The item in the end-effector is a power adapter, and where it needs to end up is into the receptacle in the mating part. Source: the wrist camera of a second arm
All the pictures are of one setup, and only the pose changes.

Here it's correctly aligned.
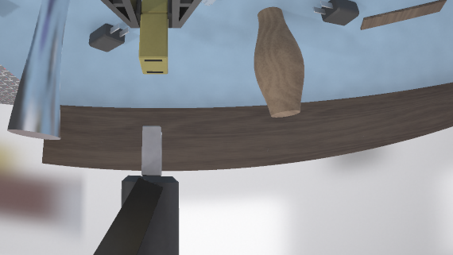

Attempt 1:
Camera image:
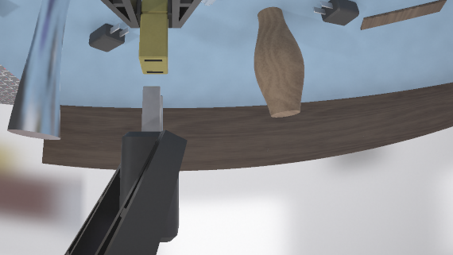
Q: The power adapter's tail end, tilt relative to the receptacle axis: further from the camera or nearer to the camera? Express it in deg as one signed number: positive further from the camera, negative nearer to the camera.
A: 0

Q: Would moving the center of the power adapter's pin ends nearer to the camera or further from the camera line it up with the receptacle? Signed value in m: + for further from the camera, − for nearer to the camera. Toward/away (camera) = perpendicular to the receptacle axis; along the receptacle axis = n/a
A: 0.000

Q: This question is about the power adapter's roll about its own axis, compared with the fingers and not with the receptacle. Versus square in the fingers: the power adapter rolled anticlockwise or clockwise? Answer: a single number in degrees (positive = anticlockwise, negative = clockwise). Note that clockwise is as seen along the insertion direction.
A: 23

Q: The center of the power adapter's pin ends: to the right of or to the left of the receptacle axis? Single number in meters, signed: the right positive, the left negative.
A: 0.000

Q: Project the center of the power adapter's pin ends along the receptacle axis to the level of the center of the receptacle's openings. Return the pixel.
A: (154, 66)

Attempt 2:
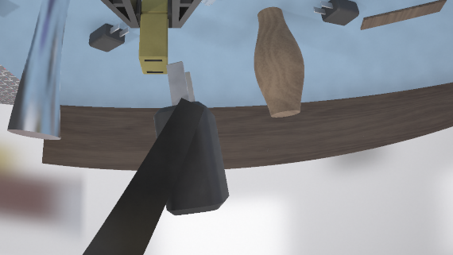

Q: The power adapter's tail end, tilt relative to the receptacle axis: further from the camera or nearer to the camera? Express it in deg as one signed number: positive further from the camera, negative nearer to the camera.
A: -1

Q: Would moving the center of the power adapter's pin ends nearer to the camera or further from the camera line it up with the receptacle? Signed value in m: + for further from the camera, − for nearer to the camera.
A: 0.000

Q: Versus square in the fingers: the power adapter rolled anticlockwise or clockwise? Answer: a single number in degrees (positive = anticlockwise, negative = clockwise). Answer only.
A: 16

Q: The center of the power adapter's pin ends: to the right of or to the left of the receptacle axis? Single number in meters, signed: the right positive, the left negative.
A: 0.010

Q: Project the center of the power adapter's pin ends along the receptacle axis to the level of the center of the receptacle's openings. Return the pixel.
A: (178, 66)

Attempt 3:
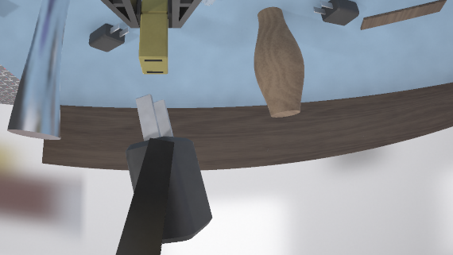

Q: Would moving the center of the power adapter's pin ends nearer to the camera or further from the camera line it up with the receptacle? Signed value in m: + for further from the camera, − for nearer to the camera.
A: -0.005

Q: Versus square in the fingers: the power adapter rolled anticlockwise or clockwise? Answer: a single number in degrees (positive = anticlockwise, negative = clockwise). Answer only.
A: 22

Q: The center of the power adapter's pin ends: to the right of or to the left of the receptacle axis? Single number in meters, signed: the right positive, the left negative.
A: -0.001

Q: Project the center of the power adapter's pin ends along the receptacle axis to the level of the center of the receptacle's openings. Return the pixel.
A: (151, 70)

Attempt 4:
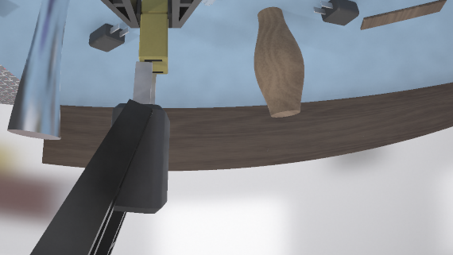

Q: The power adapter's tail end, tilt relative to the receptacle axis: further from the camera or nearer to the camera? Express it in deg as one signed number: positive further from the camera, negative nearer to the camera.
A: 2

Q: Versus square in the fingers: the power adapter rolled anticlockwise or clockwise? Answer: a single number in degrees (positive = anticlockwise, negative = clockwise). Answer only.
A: 3

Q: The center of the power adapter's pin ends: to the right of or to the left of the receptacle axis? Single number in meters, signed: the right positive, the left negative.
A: -0.003

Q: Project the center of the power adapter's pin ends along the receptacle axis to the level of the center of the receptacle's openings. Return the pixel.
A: (146, 66)

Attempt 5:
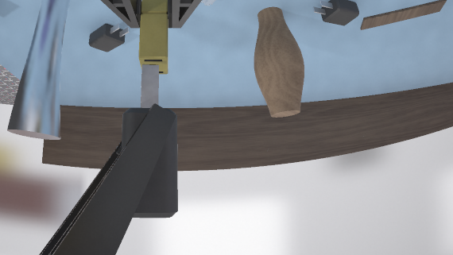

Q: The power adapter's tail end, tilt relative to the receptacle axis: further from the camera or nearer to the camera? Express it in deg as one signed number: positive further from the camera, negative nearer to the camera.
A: 2

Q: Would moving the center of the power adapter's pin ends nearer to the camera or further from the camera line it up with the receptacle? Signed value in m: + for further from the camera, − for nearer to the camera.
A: 0.001

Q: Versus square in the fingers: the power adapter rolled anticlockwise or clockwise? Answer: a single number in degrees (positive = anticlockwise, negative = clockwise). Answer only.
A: 10

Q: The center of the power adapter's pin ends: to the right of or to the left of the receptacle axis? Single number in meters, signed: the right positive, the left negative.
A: -0.002

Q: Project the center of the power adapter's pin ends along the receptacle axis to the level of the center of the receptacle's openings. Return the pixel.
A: (149, 65)

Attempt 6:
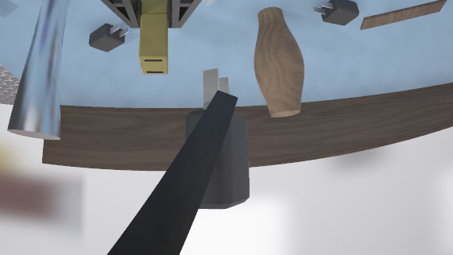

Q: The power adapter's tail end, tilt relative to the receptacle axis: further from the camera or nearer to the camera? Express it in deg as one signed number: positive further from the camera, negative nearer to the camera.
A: 1

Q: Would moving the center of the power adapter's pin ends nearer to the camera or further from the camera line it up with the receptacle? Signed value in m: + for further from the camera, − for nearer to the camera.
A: -0.010

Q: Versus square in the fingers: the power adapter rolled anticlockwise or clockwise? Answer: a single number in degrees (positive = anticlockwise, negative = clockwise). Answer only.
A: 30

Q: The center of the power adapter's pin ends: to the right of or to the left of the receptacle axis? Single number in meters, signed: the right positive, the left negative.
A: 0.025

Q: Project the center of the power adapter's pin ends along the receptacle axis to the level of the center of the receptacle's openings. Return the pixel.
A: (216, 73)
